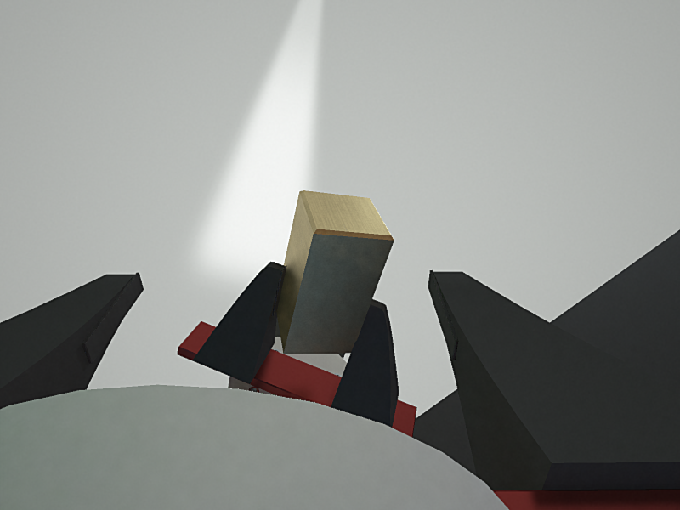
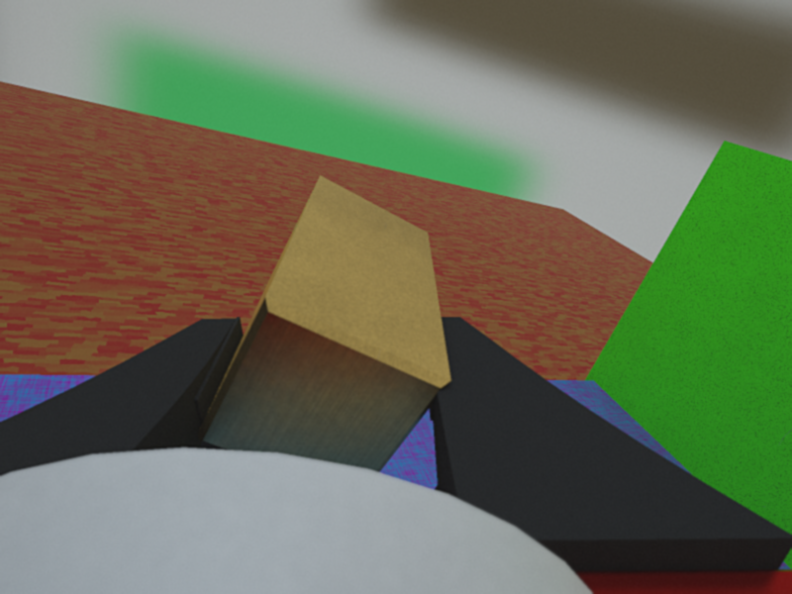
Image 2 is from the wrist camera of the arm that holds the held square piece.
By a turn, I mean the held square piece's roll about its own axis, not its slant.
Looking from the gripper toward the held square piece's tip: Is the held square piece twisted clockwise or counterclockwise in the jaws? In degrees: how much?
Clockwise, 30°
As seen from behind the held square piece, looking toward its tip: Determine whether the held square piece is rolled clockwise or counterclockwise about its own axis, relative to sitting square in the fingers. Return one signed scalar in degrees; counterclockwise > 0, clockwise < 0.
-30
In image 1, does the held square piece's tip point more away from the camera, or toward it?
Toward
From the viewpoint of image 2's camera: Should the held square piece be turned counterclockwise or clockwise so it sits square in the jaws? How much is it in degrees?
Counterclockwise, 30°
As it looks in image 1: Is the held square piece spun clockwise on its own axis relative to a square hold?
No
